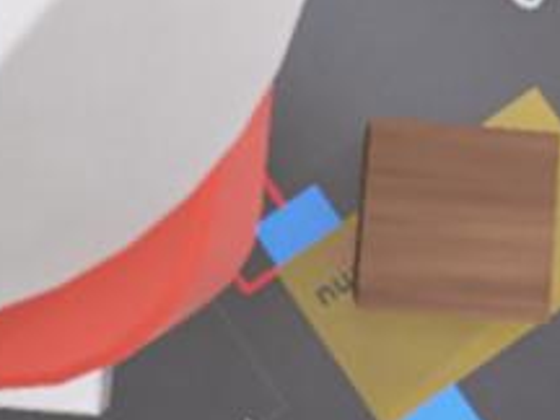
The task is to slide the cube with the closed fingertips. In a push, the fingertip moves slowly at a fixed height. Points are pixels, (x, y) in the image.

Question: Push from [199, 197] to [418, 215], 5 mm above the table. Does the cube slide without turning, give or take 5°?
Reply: Yes.
